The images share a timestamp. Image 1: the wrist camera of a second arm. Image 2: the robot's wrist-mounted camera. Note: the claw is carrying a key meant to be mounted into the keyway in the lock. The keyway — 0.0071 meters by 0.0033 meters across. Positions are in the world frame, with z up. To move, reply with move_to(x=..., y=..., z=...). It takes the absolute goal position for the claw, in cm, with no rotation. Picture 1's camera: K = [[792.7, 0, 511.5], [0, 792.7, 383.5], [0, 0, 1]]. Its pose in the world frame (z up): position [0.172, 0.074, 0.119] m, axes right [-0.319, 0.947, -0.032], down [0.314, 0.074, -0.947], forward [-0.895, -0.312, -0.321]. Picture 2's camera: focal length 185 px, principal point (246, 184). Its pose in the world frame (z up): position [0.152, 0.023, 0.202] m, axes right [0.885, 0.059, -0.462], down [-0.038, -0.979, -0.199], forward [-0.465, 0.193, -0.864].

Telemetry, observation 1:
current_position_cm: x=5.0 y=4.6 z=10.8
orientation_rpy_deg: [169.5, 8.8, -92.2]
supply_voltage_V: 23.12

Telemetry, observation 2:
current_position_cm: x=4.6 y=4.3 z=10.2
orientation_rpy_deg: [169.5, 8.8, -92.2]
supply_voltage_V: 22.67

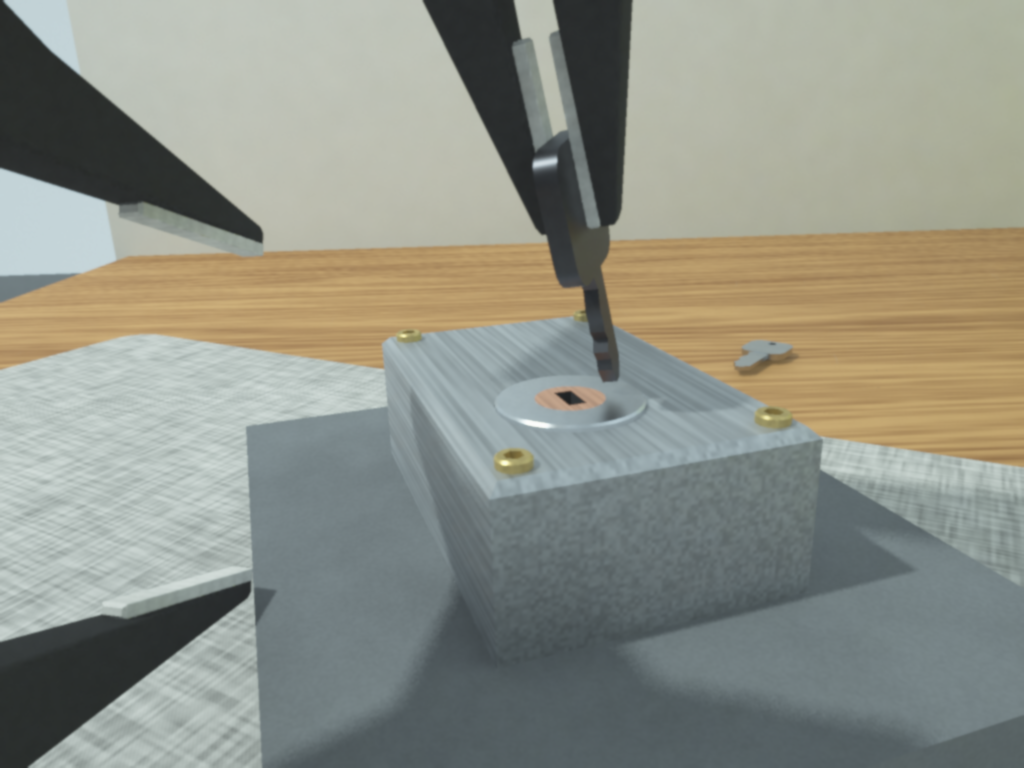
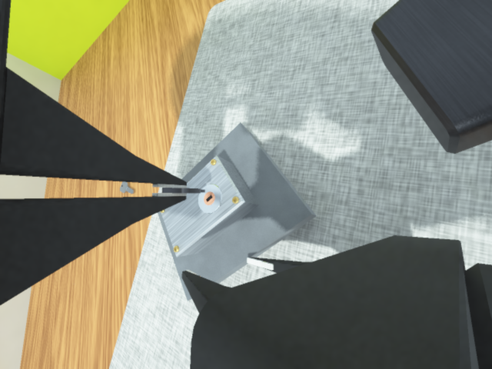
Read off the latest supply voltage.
22.67 V
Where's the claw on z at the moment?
10.2
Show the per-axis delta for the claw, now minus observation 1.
x=-0.4 y=-0.3 z=-0.6
